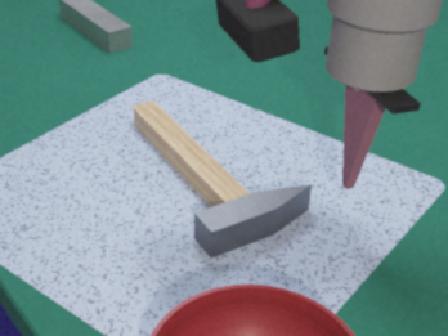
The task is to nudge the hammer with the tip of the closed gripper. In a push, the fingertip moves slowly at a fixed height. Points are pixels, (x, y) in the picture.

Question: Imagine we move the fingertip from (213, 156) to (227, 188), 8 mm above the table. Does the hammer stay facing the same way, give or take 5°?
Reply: No
